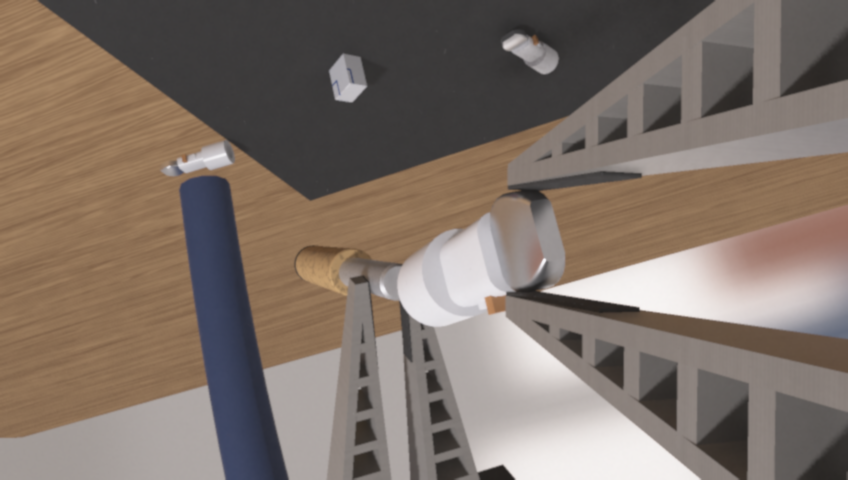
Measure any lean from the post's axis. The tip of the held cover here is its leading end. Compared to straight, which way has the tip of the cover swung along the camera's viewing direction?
Away from the camera
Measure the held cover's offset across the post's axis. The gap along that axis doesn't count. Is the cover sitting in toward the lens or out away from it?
out
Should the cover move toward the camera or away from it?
toward
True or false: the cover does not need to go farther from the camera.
True
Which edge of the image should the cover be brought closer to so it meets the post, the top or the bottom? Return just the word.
bottom
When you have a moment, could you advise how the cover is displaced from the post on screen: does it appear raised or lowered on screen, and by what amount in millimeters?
Raised, 1 mm
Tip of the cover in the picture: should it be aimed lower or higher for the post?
higher
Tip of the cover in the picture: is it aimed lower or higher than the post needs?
lower
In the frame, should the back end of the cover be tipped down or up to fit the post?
down
